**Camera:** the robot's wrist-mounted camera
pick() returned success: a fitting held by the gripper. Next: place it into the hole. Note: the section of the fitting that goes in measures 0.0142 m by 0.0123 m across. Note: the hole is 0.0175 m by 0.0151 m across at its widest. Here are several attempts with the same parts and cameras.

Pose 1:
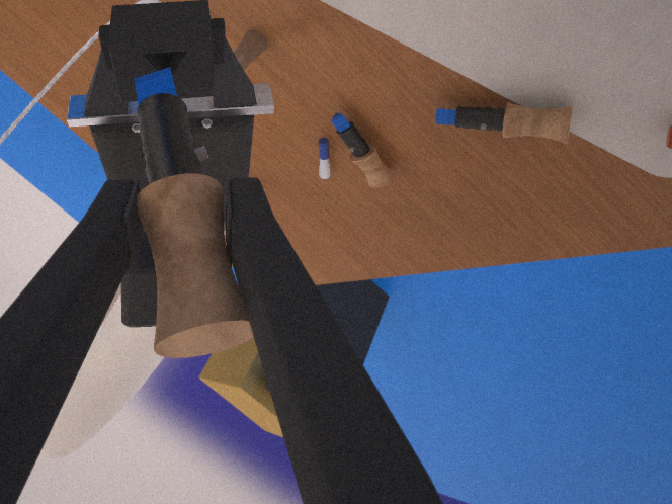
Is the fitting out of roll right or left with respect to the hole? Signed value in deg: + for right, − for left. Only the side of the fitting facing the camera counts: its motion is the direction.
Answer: -12

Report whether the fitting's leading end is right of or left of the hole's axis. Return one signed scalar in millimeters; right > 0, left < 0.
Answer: -4.1
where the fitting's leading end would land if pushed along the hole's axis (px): (155, 62)

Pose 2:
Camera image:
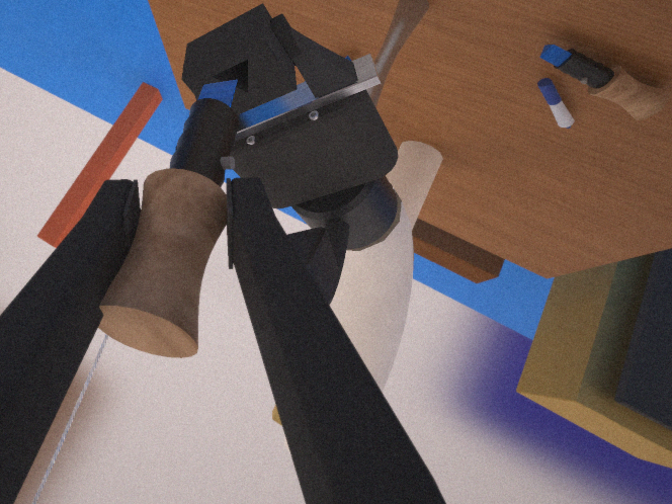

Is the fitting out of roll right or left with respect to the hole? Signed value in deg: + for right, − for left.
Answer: +12

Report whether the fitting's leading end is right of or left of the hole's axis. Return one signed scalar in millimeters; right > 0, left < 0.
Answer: -4.5
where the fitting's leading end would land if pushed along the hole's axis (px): (225, 63)

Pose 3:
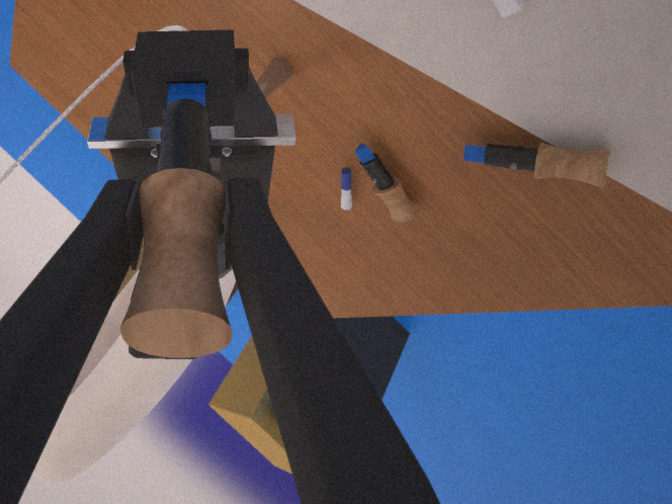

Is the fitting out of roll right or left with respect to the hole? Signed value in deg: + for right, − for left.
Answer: 0

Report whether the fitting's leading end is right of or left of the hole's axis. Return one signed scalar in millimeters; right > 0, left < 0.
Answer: 0.0
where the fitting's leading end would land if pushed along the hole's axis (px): (187, 91)

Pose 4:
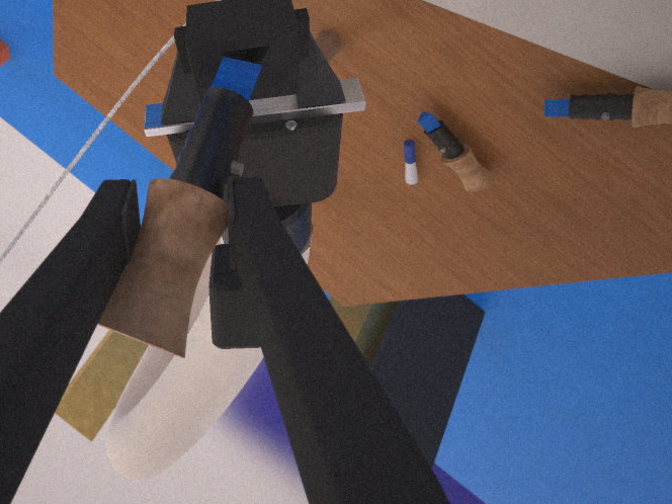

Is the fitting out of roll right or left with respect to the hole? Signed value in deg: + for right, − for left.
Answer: +6

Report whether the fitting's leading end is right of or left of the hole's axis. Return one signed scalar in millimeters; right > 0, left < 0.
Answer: -1.8
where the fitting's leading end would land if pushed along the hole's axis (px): (242, 60)

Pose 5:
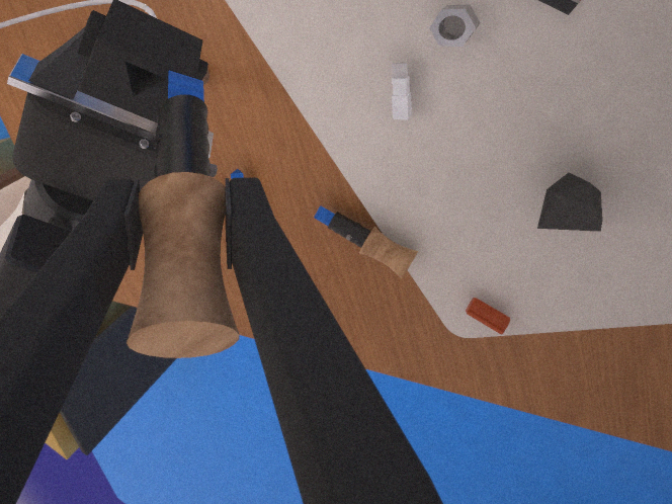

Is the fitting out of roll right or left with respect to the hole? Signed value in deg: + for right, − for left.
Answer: -2

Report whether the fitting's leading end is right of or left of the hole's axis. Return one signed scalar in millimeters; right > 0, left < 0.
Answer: +15.3
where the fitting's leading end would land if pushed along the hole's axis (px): (182, 80)

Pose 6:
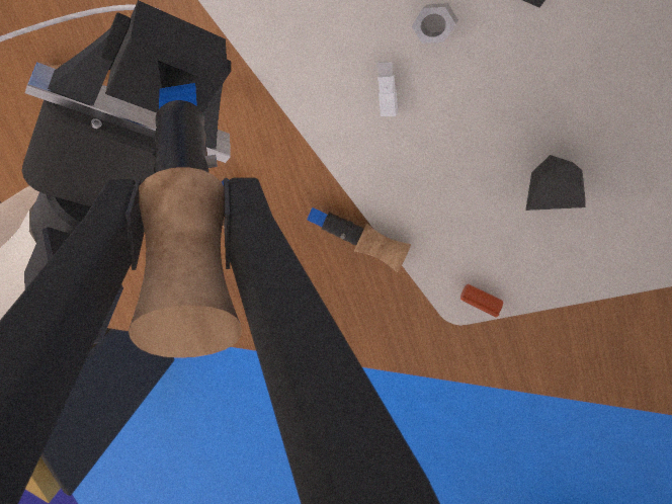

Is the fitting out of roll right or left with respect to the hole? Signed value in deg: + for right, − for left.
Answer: -36

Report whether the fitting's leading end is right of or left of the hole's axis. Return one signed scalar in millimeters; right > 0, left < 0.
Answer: +2.7
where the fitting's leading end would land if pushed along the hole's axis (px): (179, 90)
